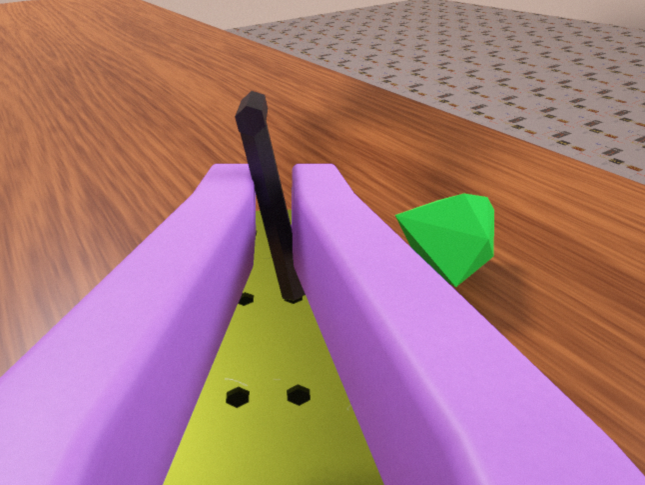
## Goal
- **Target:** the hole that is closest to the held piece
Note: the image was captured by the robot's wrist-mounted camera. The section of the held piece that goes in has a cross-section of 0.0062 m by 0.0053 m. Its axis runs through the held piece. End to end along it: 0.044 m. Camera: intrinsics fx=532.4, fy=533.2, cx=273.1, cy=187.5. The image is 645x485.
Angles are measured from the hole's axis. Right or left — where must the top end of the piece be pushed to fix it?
It must be pushed to the right.
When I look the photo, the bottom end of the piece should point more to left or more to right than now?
left
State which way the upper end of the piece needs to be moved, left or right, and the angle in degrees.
Right, 10 degrees
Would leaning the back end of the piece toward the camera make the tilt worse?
No
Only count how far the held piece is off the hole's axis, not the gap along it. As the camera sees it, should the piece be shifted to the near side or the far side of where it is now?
the far side
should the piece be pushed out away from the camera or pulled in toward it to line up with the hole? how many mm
pushed out away from the camera, 0.7 mm
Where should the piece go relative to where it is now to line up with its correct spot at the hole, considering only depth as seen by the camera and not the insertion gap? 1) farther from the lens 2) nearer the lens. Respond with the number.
1
